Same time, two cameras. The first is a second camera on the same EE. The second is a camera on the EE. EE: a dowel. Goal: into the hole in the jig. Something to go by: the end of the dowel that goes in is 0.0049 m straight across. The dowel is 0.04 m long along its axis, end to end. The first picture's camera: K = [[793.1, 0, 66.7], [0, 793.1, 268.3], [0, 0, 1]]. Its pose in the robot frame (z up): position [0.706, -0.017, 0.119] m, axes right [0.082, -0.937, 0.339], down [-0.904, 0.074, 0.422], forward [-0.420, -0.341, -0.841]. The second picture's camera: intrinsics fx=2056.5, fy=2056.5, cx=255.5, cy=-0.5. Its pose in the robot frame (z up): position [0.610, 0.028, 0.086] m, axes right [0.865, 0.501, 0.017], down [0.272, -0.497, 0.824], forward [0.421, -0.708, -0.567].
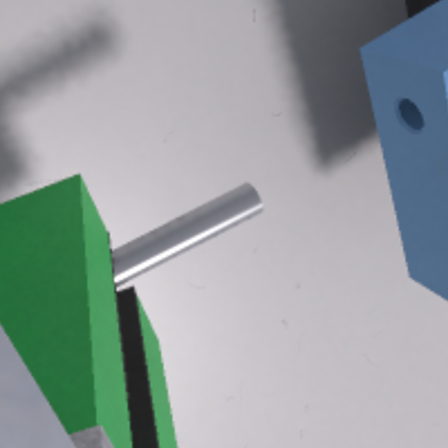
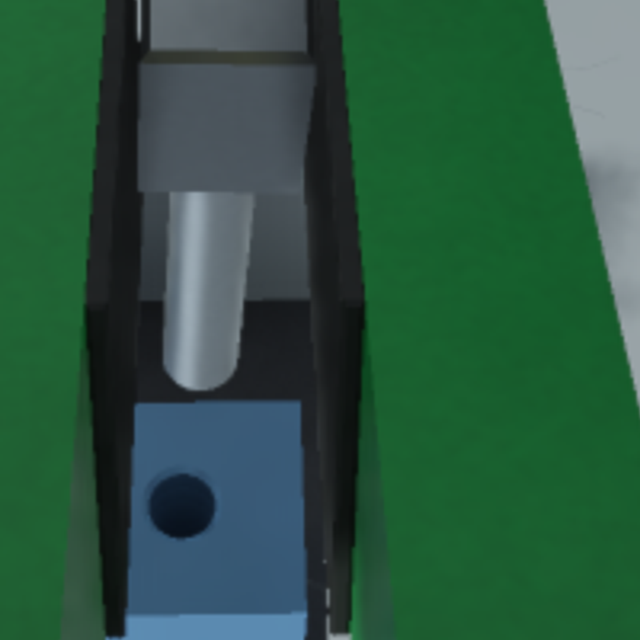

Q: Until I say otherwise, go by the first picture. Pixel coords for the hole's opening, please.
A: [408, 115]

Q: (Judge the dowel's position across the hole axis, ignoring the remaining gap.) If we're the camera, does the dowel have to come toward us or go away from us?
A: away from us

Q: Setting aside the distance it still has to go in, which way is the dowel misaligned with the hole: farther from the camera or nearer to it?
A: Nearer

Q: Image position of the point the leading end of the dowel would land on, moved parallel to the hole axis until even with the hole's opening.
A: [406, 105]

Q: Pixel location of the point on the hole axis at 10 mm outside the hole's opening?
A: [352, 150]

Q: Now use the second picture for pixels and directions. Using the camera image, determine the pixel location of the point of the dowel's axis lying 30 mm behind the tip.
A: [219, 96]

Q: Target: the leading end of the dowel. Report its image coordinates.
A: [200, 356]

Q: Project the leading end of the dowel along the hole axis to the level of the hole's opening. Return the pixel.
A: [205, 503]

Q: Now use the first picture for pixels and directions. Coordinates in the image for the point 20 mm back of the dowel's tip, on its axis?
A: [129, 261]

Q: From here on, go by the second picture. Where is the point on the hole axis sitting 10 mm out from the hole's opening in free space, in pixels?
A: [178, 453]

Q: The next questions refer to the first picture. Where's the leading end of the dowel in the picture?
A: [253, 197]

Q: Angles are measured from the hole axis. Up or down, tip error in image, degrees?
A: Down 4°

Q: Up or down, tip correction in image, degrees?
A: Up 4°

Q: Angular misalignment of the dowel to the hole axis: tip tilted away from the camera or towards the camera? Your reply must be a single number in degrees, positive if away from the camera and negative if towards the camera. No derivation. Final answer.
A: -1

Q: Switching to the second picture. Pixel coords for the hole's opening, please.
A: [181, 503]
